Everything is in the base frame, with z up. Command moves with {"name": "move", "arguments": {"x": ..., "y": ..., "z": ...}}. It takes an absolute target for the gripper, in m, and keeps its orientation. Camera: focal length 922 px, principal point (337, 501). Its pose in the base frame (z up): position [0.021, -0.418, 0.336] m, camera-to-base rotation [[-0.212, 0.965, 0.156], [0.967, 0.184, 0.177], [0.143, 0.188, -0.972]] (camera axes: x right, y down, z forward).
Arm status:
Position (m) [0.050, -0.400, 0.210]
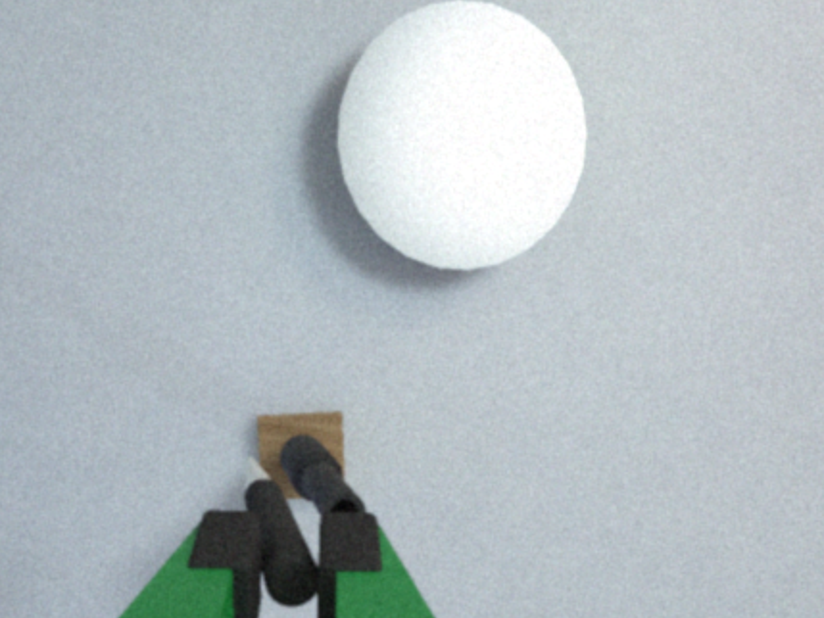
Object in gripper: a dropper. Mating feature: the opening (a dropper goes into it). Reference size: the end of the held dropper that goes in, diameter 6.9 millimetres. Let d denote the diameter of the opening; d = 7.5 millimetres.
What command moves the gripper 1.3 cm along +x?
{"name": "move", "arguments": {"x": 0.063, "y": -0.400, "z": 0.210}}
